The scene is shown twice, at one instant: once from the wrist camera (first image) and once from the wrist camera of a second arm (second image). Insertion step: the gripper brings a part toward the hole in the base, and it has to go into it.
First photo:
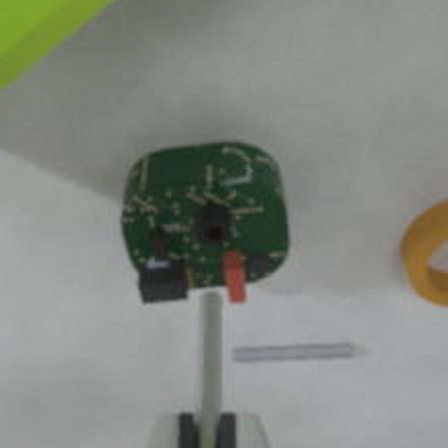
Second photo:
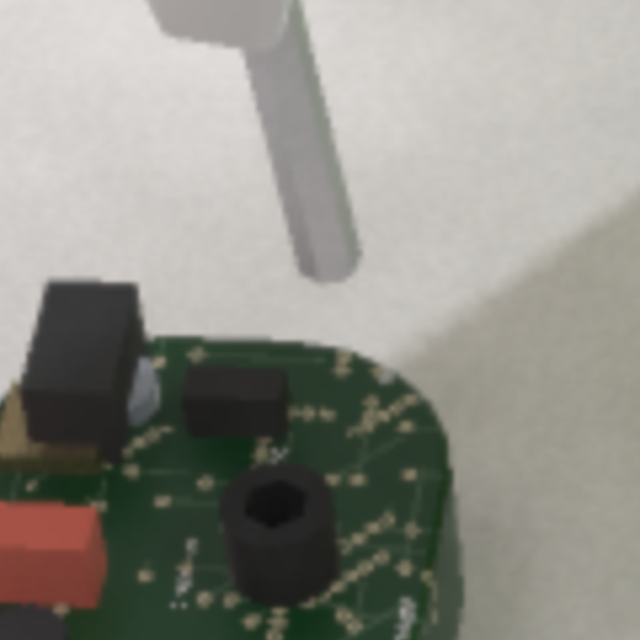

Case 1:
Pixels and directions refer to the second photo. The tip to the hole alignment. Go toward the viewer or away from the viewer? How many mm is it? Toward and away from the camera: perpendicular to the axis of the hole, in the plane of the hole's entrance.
Away, 1.1 mm
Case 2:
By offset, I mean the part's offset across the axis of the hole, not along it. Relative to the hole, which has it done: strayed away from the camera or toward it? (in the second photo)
toward
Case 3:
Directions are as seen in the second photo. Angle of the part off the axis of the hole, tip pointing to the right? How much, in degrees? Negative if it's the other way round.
4.9
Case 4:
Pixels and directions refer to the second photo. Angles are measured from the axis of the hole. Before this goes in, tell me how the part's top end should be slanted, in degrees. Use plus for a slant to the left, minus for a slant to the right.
-4.9°
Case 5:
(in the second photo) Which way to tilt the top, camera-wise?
Toward the camera.
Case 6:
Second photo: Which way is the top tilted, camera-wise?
Away from the camera.
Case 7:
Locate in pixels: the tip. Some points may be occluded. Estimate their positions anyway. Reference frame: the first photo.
(211, 295)
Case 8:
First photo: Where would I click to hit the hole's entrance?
(214, 233)
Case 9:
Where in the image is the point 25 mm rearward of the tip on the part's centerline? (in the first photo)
(207, 441)
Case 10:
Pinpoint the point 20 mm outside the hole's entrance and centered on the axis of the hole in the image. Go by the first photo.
(216, 313)
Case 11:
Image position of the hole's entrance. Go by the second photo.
(276, 503)
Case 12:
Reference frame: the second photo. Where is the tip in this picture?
(331, 266)
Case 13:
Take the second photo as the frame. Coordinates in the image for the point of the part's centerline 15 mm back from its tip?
(281, 67)
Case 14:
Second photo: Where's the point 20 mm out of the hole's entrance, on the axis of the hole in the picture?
(240, 272)
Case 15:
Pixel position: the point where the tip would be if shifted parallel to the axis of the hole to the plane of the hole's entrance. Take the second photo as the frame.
(362, 505)
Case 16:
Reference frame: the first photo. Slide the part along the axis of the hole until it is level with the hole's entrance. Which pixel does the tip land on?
(209, 214)
